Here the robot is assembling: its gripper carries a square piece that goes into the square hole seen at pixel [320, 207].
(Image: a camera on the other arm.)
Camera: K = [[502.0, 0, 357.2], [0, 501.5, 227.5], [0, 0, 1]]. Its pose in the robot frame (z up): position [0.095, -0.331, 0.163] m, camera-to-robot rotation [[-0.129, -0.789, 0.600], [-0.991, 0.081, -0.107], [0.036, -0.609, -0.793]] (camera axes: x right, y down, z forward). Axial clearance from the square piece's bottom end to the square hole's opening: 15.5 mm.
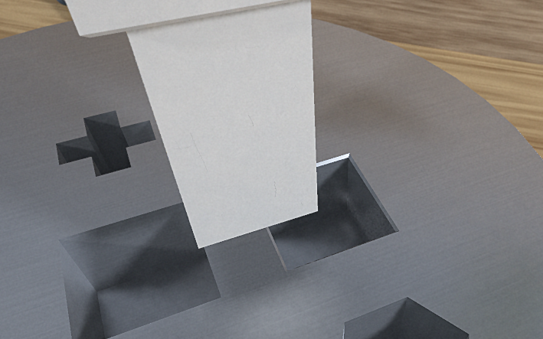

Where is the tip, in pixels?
[242, 188]
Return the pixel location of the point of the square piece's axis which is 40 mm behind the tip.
[213, 39]
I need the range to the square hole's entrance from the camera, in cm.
14.3 cm
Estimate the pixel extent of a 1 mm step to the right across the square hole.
3.5
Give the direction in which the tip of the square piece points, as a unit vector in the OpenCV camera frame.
[-0.04, 0.65, 0.76]
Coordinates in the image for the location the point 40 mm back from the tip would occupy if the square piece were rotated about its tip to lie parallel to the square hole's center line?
[210, 45]
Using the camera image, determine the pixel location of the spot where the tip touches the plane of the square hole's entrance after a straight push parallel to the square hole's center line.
[250, 226]
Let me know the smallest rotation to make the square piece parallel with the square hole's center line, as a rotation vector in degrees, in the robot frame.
[0, -3, 0]
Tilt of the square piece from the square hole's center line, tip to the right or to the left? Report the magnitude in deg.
left, 1°
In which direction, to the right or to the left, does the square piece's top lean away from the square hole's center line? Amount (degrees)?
right, 1°
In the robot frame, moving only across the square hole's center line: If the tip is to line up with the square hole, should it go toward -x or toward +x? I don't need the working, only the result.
+x
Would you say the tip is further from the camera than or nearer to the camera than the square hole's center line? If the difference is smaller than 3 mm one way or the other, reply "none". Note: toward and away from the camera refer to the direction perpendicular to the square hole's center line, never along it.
nearer
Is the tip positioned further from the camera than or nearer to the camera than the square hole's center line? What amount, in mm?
nearer, 4.0 mm
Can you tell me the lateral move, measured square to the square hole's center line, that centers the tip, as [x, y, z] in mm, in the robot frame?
[5.0, -19.7, 0.0]
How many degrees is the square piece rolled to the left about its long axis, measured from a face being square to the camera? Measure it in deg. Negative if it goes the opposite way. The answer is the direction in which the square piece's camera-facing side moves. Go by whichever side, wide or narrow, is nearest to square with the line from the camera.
-9
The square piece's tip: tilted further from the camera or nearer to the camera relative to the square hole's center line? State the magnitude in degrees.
nearer, 3°
